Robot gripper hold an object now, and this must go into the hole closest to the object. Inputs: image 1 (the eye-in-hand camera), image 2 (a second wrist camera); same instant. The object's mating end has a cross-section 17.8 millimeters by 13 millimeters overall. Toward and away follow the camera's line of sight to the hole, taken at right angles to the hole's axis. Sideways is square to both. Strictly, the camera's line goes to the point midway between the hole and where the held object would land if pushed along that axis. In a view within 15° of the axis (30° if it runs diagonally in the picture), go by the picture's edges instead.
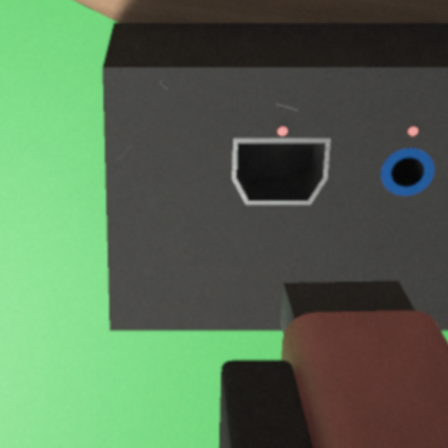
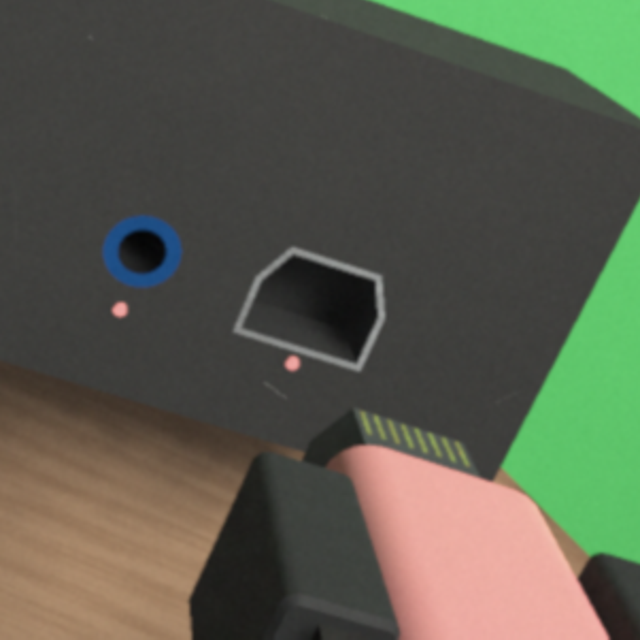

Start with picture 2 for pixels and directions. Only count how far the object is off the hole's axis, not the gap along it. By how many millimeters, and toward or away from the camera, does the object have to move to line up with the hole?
4.0 mm away from the camera.

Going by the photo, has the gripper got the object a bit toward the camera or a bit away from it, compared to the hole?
A bit toward the camera, 4.0 mm.
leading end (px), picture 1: (337,315)
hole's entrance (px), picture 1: (279,172)
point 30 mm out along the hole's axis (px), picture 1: (311,263)
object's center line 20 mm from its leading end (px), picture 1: (383,431)
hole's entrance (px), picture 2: (316,307)
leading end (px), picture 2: (383,474)
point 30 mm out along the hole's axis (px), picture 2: (370,450)
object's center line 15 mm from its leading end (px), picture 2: (424,592)
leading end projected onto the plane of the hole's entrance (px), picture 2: (310,283)
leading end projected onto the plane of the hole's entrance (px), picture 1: (289,185)
